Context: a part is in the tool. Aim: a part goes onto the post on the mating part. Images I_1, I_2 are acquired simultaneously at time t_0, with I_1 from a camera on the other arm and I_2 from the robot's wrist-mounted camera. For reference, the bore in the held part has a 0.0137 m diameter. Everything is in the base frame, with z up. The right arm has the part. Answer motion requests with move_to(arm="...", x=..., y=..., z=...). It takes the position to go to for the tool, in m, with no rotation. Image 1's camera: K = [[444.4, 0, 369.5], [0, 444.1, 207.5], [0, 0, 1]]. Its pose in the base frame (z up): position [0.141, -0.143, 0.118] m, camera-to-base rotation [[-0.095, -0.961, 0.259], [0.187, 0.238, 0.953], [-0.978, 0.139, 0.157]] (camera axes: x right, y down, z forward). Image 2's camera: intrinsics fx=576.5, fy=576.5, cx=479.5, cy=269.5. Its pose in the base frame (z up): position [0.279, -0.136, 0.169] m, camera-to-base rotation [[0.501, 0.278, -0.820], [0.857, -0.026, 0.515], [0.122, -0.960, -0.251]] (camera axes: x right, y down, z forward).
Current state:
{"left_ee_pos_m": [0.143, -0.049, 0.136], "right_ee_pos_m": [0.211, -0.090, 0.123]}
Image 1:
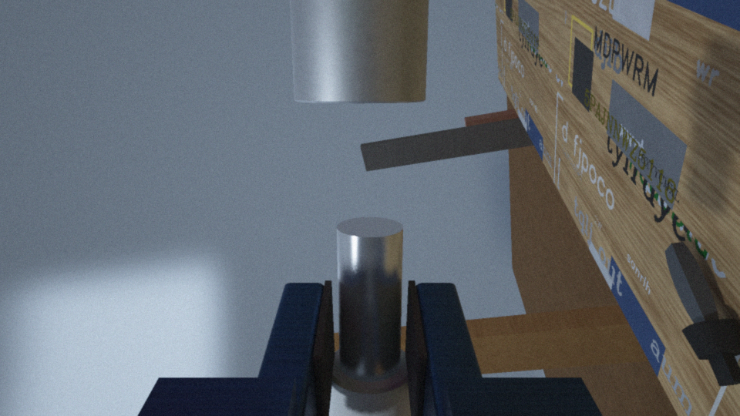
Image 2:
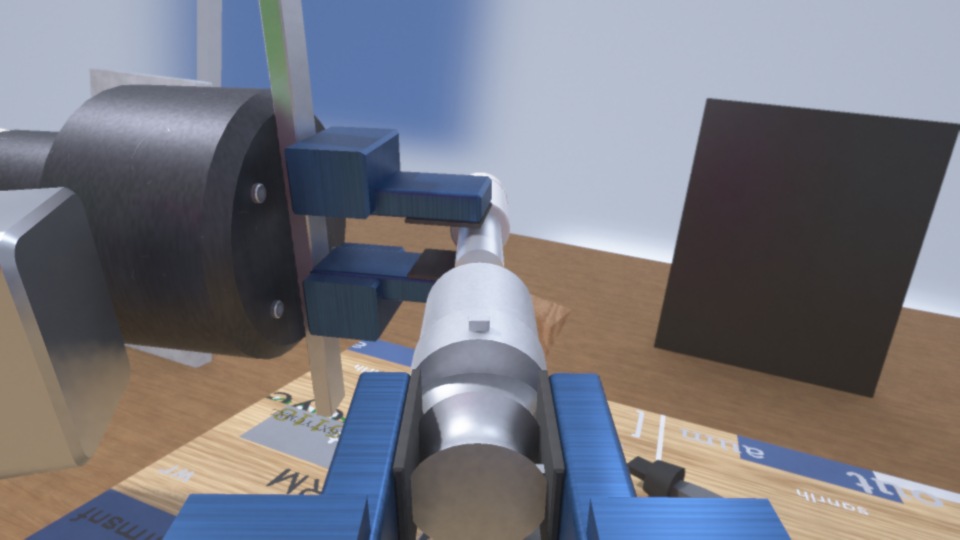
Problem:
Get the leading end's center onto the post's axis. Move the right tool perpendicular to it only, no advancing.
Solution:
move_to(arm="right", x=0.211, y=-0.090, z=0.121)
